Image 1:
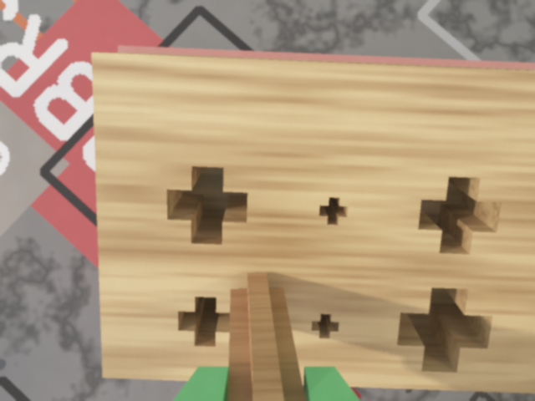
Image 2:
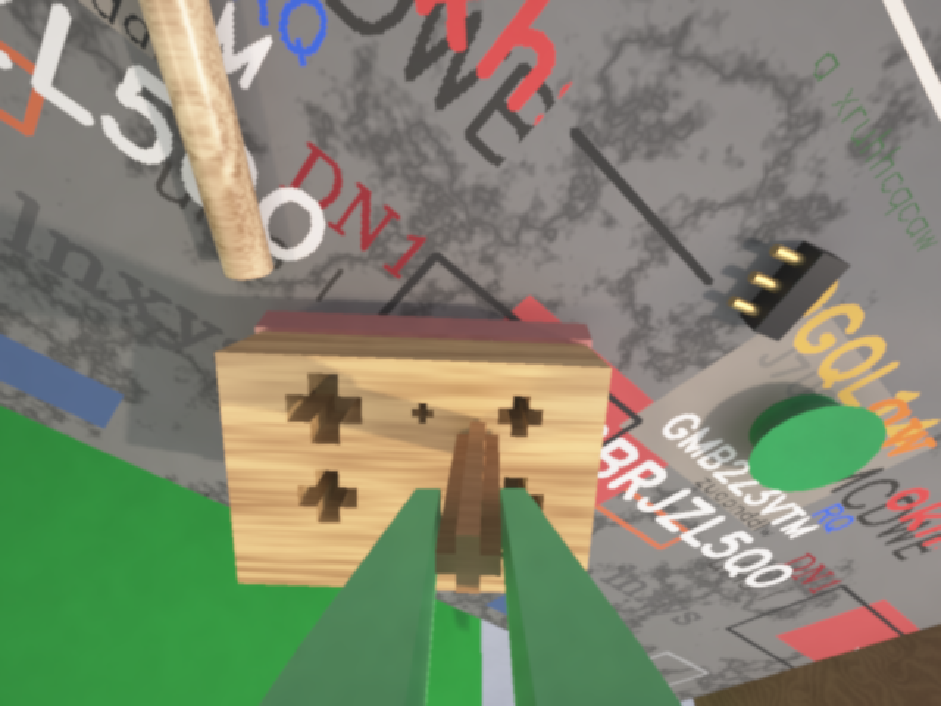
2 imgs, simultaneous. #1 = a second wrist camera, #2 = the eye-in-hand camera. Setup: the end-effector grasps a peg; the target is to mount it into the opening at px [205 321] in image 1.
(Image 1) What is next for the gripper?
Tilt the peg's back end 3° to the left, pivoting on its tip. Roll it 2° clockwise, as seen from its back end. Move the peg 13.7 mm to the left and 10.6 mm further from the camera. Then slide it straight in.
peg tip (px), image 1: x=256, y=297
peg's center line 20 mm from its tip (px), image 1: x=259, y=330
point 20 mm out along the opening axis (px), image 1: x=197, y=357
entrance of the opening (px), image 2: x=520, y=416
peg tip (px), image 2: x=478, y=441
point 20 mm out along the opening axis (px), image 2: x=527, y=441
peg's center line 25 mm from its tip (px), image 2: x=475, y=476
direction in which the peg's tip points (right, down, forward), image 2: [0.05, -0.25, 0.97]
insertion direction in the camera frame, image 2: [0.00, -0.25, 0.97]
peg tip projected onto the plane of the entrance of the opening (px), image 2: x=477, y=439
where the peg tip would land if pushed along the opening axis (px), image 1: x=257, y=294

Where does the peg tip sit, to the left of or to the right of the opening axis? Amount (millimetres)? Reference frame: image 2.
16.2 mm left

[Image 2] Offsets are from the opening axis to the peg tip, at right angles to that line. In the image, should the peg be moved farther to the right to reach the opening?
Yes

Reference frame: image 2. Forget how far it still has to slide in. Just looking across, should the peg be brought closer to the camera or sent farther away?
closer

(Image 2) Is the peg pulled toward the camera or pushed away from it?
pushed
